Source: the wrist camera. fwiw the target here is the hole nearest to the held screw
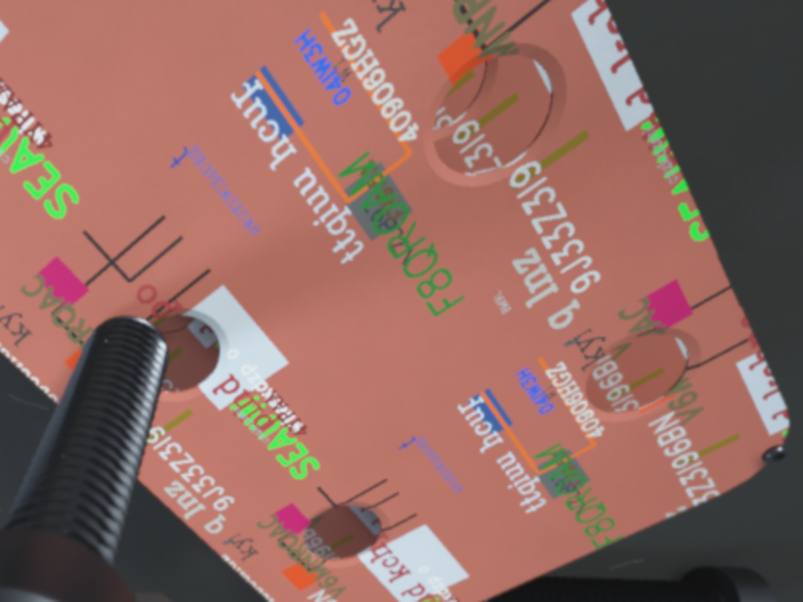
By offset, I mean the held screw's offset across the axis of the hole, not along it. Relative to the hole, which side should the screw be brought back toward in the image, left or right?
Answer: Right
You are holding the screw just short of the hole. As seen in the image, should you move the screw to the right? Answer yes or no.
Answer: Yes
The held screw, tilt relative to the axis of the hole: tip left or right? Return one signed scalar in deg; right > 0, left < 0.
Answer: 10
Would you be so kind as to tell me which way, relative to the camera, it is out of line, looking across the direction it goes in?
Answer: Toward the camera
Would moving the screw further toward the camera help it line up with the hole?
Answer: No
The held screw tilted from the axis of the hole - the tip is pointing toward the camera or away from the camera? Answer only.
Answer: away
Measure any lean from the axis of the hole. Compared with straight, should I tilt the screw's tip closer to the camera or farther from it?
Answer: Closer to the camera.
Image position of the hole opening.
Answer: (176,357)
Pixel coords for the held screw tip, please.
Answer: (127,352)
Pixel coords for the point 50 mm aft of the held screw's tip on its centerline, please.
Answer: (83,476)
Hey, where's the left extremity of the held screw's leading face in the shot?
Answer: (89,354)
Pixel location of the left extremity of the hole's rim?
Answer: (132,362)
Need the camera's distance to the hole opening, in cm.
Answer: 19.0 cm
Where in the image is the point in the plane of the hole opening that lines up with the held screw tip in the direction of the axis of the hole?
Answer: (127,345)
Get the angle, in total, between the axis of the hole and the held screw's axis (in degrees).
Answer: 11°
